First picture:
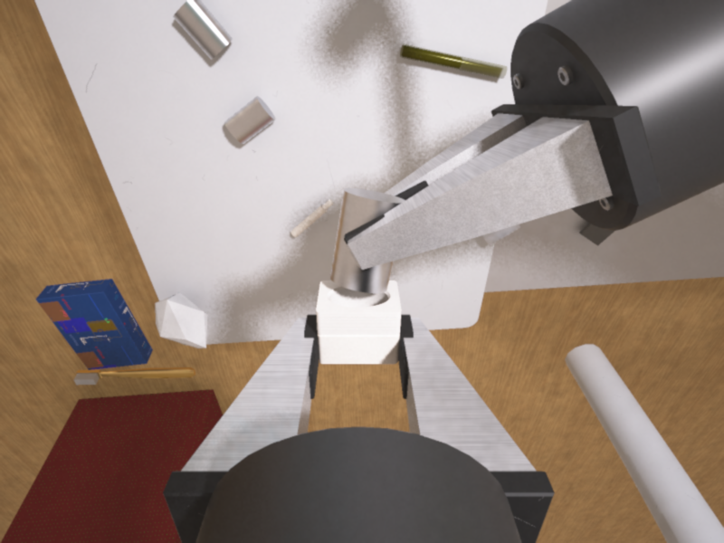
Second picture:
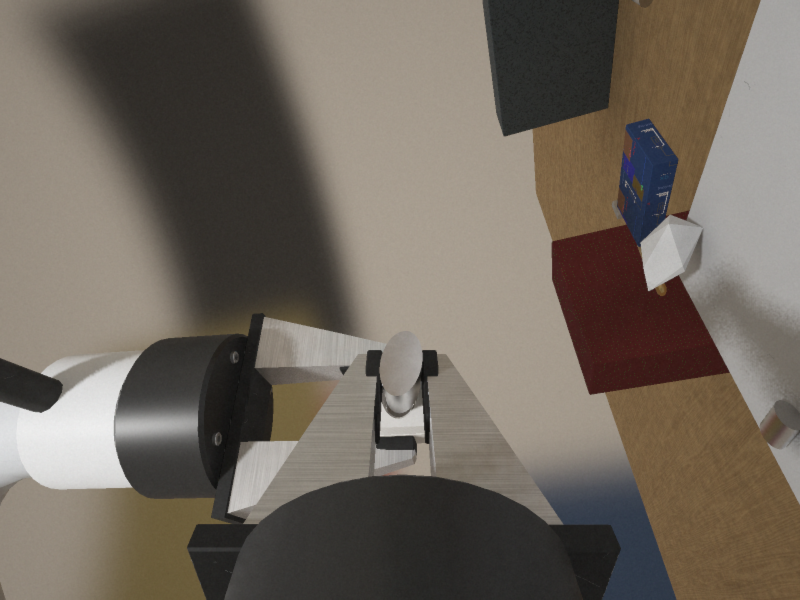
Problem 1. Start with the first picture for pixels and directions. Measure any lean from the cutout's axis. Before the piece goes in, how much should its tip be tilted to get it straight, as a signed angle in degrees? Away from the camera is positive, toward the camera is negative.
+7°

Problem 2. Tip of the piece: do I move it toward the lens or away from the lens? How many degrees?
Away from the lens, 7°

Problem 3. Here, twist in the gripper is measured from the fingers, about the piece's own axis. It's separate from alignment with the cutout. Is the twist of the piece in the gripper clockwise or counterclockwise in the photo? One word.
clockwise

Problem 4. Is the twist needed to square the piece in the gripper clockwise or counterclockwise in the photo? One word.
counterclockwise

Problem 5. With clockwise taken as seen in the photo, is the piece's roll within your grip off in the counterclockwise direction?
No

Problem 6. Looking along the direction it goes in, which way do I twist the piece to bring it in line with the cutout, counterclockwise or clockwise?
Twist it 13° counterclockwise.

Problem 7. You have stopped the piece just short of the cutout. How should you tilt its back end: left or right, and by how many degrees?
Left, 9°

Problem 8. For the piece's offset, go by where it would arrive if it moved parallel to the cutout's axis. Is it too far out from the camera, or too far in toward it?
Too far out from the camera, 2 mm.

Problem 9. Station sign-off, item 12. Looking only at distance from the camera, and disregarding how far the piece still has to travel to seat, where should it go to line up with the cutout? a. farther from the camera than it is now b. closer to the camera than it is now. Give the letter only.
b

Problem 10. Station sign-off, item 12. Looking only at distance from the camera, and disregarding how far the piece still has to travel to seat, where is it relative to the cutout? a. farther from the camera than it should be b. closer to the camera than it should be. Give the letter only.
a
